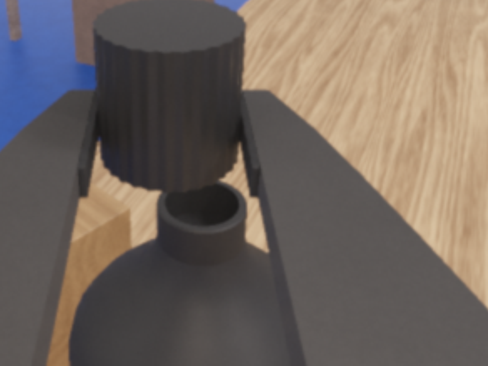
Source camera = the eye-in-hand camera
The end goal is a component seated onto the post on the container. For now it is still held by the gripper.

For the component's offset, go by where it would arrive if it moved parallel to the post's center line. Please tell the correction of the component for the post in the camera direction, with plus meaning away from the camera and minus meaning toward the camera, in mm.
+14 mm
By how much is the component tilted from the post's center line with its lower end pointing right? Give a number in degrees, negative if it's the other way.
0
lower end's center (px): (169, 152)
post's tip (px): (201, 202)
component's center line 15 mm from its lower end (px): (169, 78)
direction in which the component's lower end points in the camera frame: [0.00, 0.89, 0.46]
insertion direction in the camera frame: [0.00, 0.89, 0.46]
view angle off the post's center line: 53 degrees
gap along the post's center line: 21 mm
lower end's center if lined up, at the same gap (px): (204, 116)
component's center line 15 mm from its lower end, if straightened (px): (169, 78)
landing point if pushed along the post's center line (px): (169, 243)
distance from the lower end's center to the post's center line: 15 mm
